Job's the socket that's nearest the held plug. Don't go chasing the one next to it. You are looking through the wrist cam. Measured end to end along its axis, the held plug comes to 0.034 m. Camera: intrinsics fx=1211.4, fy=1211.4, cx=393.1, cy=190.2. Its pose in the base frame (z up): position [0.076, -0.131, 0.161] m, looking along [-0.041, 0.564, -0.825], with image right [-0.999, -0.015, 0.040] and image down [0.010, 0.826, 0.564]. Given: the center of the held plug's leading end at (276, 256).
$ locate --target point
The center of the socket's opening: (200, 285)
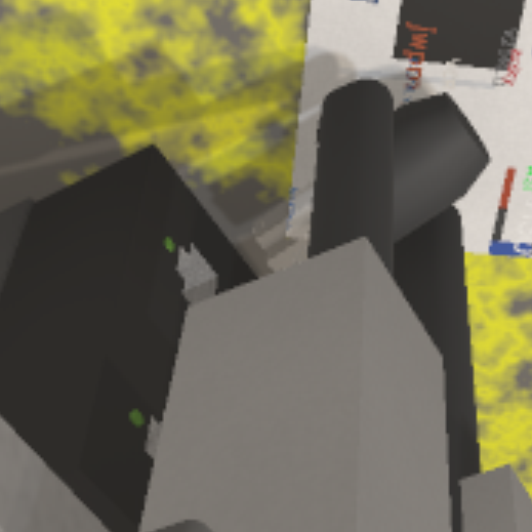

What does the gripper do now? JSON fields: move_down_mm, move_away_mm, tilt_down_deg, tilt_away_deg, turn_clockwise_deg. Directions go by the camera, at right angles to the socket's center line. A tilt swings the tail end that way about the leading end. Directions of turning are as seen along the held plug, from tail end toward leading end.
{"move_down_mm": -0.8, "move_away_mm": 0.4, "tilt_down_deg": 9, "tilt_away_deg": -4, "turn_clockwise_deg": -1}
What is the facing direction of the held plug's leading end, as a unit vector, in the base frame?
[0.81, 0.56, 0.14]
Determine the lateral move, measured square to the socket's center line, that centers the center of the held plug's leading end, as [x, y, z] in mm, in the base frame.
[0.2, -0.4, -0.8]
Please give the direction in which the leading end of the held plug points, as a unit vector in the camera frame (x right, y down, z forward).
[-0.82, 0.55, 0.17]
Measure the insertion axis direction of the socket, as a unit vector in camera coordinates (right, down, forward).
[-0.88, 0.41, 0.24]
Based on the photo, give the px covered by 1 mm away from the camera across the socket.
2.7
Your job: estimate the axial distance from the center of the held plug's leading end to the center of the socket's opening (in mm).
12.9 mm
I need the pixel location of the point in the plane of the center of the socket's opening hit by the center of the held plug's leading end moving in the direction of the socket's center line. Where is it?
(202, 290)
